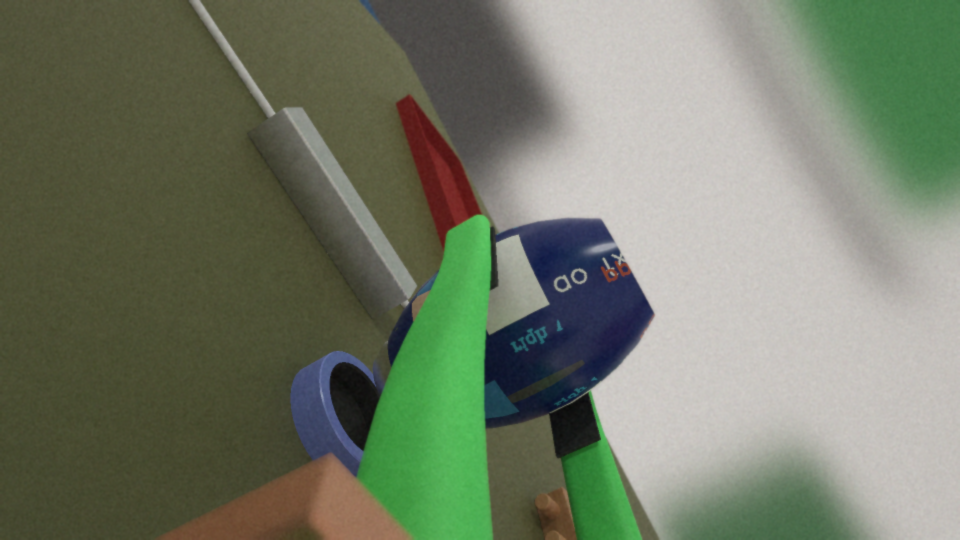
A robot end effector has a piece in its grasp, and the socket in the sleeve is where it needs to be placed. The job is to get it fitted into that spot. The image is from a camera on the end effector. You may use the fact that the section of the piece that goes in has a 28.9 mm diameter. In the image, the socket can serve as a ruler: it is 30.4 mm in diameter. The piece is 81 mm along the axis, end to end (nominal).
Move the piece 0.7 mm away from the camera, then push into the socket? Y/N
No. That move goes the wrong way. Move the piece 0.7 mm toward the camera. Then guide it straight in.
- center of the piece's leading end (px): [394, 389]
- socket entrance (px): [362, 407]
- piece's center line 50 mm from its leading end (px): [533, 316]
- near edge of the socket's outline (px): [339, 419]
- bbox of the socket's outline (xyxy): [331, 364, 389, 453]
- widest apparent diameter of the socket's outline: 96 px
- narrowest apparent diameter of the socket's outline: 46 px
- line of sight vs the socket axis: 62°
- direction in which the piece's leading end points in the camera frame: [-0.86, 0.48, 0.20]
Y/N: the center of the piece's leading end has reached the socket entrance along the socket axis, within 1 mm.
no
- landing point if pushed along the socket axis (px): [362, 406]
